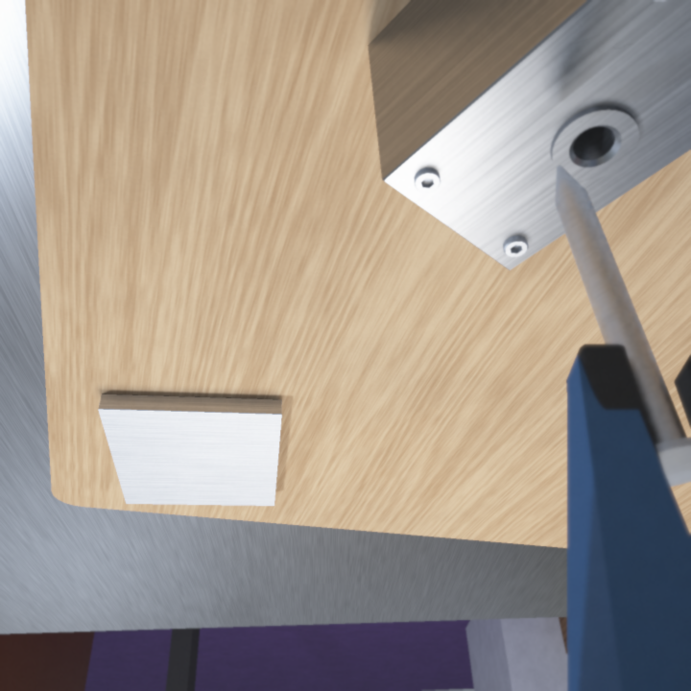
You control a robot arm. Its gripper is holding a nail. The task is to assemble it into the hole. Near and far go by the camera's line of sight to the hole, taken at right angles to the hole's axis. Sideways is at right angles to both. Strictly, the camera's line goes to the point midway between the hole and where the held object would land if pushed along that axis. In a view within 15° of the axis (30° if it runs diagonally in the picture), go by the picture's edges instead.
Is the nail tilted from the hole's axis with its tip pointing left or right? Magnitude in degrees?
1° left
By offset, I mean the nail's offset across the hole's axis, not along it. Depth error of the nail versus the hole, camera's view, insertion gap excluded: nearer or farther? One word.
nearer
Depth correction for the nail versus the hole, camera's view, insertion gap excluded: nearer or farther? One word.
farther
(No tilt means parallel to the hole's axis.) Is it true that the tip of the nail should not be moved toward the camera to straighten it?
Yes
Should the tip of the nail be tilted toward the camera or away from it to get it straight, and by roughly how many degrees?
Away from the camera, 2°
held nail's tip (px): [559, 167]
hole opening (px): [595, 146]
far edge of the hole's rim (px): [600, 161]
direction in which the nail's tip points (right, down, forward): [-0.08, -0.81, 0.59]
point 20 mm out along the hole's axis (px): [628, 230]
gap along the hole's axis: 8 mm
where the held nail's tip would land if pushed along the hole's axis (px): [548, 136]
